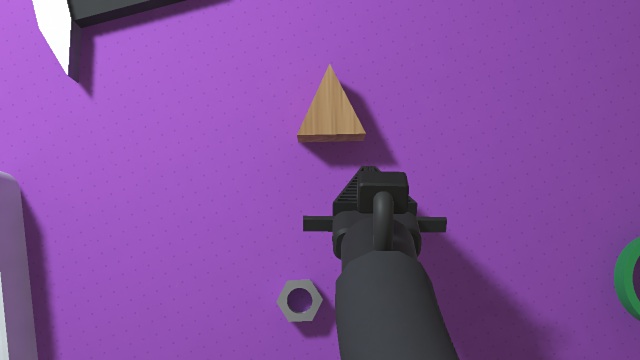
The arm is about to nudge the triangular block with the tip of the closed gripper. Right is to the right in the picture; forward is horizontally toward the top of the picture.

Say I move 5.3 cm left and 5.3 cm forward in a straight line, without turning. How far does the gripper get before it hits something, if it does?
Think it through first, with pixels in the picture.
Path of the gripper's tip: (368, 174) to (312, 119)
Height above the table: 4.0 cm to 4.0 cm
After 5.3 cm, a finger hits the triangular block at (321, 134).
Answer: About 5.3 cm
